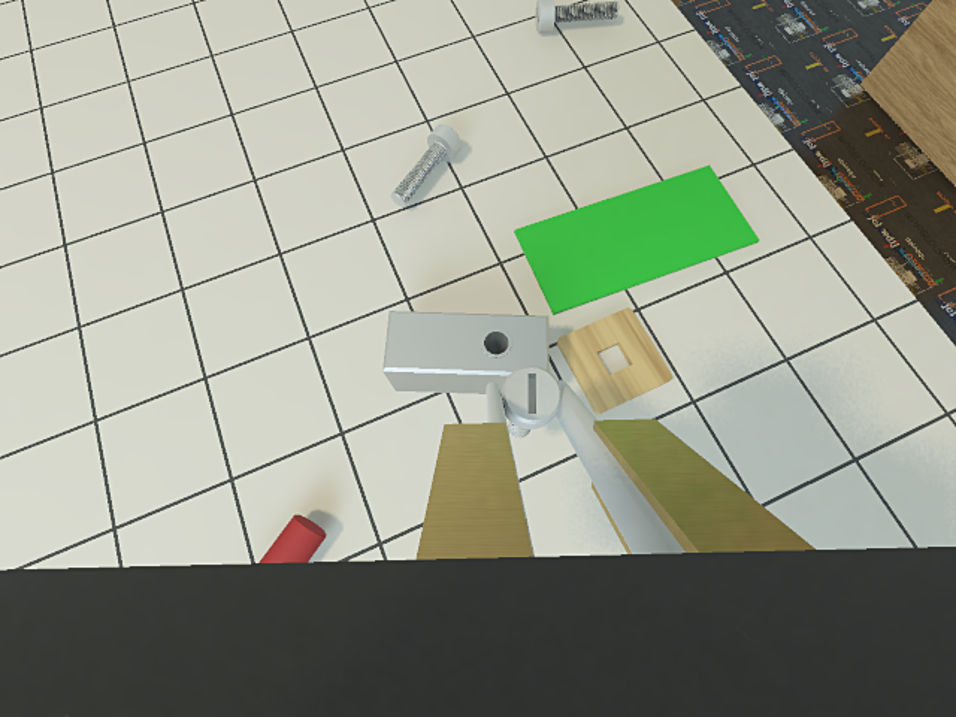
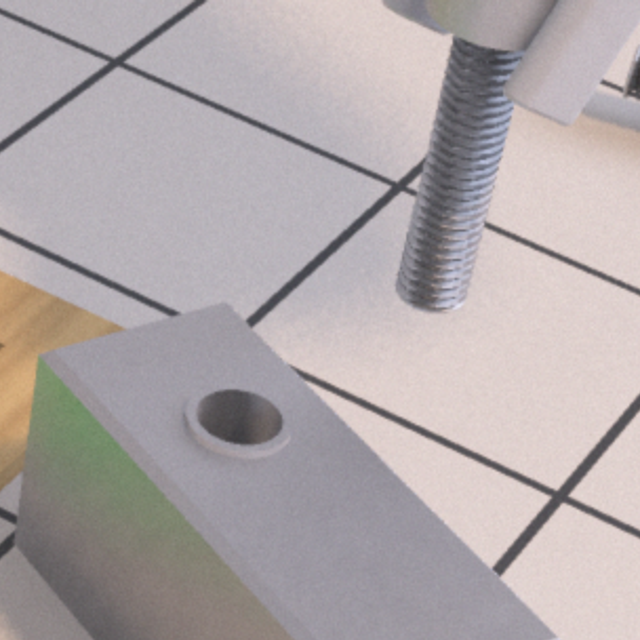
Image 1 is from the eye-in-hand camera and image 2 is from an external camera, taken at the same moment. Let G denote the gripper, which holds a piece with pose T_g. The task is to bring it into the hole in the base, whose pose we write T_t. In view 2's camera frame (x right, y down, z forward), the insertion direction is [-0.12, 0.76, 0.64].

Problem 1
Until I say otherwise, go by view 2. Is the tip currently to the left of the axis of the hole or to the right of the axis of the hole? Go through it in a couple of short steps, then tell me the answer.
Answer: Tip at (430,294), hole at (239,417)
Gap along the axis ≈ 1.4 mm
Pushed straight in, it lands at (428,302)
Its miss has a component of 159.4 px right
Scale that way ≈ 7.6 px/mm
Offset = 159.4 / 7.6 = 21.0 mm
Final answer: right

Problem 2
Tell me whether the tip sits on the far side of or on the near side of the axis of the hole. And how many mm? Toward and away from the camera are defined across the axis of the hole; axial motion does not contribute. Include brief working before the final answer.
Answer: View 2: tip at (430,294), hole at (239,417)
View 1: tip at (519,427), hole at (496,342)
Let g be the gap along the axis, d the offset away from view 2's camera, and s the offset to the right in view 2
s ≈ 21.0 mm
In view 2 it looks 21.3 mm out along the axis: 0.79 g + 0.61 d - 0.02 s = 21.3
In view 1 it looks -34.7 mm out along the axis: 0.37 g - 0.6 d - 0.71 s = -34.7
Solving: g = 1.4 mm, d = 33.8 mm
Final answer: far side, 33.8 mm
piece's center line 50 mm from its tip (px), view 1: (531,396)
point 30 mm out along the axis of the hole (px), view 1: (498,314)
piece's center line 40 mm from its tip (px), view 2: (491,39)
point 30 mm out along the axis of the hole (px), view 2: (277,223)
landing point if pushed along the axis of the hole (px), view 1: (518,427)

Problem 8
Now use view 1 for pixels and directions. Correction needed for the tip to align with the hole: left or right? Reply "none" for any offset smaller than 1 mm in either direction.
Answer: left

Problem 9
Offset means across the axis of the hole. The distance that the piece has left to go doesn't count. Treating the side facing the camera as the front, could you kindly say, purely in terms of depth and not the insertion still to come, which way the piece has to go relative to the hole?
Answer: Toward the back

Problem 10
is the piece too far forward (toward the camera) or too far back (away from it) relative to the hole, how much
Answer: too far forward, 36.4 mm
